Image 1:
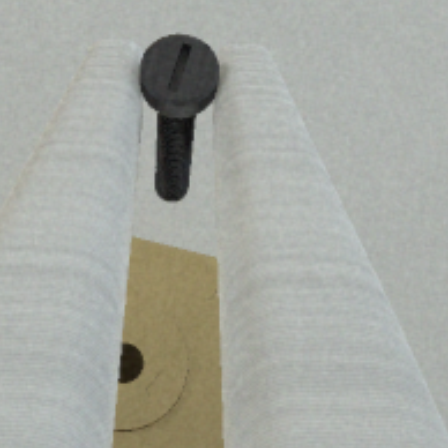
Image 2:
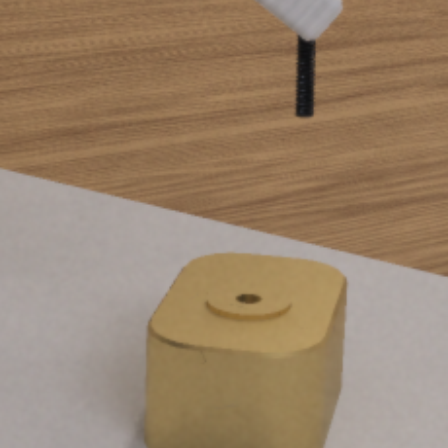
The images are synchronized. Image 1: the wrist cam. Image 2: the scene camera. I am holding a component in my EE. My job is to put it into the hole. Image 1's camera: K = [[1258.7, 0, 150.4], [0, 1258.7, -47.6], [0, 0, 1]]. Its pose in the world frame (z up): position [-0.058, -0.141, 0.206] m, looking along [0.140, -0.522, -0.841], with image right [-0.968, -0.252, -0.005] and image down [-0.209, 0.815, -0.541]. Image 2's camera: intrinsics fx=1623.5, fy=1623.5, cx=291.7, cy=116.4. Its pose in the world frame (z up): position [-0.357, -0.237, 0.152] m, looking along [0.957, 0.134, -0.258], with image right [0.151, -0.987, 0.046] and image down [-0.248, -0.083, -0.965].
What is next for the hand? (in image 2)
Shift the component 9.7 mm left and 5.4 mm to the far side. Then push it straight in.
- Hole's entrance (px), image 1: [124, 362]
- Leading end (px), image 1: [171, 186]
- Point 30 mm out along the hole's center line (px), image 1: [118, 296]
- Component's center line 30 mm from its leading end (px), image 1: [179, 73]
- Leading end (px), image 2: [304, 115]
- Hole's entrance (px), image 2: [248, 298]
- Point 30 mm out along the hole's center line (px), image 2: [254, 162]
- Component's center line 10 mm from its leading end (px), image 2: [305, 67]
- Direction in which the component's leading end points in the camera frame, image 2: [-0.02, 0.96, 0.27]
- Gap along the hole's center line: 41.8 mm
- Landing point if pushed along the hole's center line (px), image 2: [294, 310]
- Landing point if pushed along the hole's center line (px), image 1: [169, 298]
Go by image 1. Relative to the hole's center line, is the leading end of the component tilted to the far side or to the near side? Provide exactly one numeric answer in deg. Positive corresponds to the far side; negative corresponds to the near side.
1
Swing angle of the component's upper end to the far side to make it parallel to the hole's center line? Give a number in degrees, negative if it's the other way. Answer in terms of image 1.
1
